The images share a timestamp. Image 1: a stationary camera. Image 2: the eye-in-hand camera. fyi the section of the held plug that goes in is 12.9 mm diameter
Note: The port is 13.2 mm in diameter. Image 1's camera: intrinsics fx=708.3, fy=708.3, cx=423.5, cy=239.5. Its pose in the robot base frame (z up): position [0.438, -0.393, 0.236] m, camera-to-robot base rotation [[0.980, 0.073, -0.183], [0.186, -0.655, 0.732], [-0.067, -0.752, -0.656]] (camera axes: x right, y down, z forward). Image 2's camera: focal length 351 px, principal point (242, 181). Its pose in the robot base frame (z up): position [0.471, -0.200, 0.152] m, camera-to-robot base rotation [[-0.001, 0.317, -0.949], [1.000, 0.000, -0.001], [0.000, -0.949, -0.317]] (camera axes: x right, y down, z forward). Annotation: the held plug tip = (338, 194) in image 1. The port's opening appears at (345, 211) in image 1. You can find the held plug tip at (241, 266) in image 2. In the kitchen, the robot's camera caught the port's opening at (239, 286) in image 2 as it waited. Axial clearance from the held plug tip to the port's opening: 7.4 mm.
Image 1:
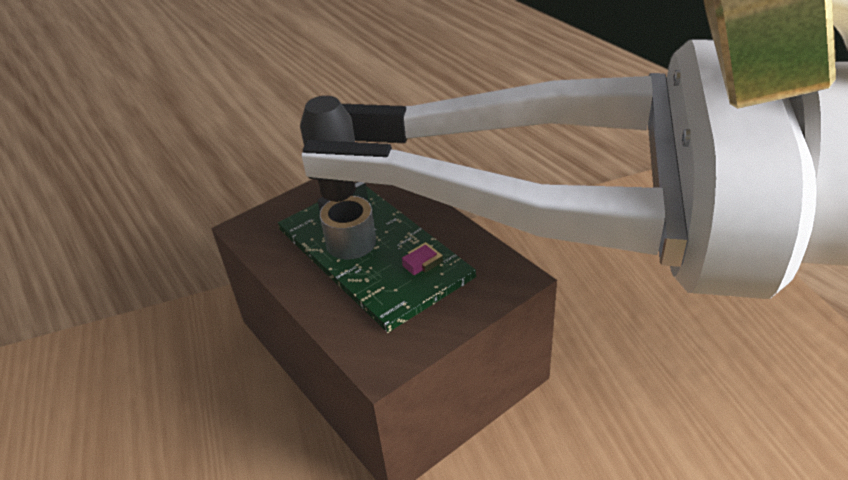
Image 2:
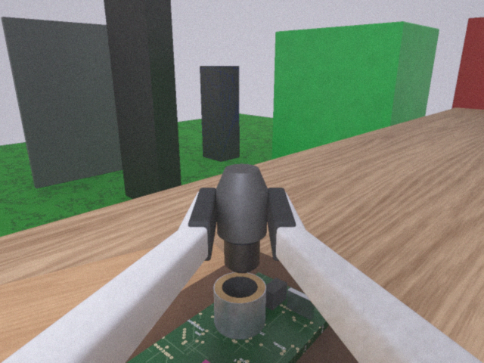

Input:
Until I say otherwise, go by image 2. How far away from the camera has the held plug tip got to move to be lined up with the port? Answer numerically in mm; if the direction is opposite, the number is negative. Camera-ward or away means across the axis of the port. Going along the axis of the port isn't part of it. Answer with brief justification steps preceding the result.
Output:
Image 2: tip at (241, 266), port at (239, 286)
Image 1: tip at (338, 194), port at (345, 211)
Let g be the gap along the axis, d the offset away from image 2's camera, and s the offset to the right in image 2
s ≈ 0.8 mm
In image 2 it looks 7.0 mm out along the axis: 0.82 g + 0.58 d = 7.0
In image 1 it looks -1.3 mm across the axis (right is positive): -0.93 d + 0.37 s = -1.3
Solving: g = 7.3 mm, d = 1.7 mm
=> -1.7
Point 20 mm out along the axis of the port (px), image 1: (337, 167)
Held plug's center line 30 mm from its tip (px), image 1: (325, 122)
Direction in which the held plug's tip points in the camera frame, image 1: [0.07, 0.75, 0.66]
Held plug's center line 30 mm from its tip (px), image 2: (241, 188)
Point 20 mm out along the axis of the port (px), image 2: (239, 237)
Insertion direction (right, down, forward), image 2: [0.00, 0.95, 0.32]
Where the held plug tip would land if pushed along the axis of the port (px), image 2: (241, 283)
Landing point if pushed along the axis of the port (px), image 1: (341, 210)

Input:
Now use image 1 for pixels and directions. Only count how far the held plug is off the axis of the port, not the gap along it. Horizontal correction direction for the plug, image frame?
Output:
right

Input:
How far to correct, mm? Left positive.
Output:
-1.3 mm
